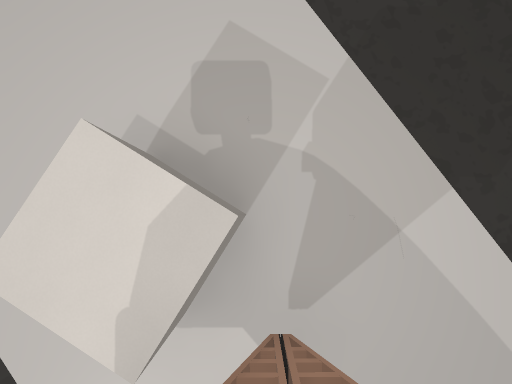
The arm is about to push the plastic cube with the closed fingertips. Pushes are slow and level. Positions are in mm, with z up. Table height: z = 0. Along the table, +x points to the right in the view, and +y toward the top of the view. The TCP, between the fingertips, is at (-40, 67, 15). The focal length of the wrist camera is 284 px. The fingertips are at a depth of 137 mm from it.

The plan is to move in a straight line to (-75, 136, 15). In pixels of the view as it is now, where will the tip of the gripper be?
(210, 201)

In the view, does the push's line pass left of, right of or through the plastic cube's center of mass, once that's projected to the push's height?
Right of it

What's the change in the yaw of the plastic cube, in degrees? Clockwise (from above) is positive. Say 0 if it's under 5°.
-31
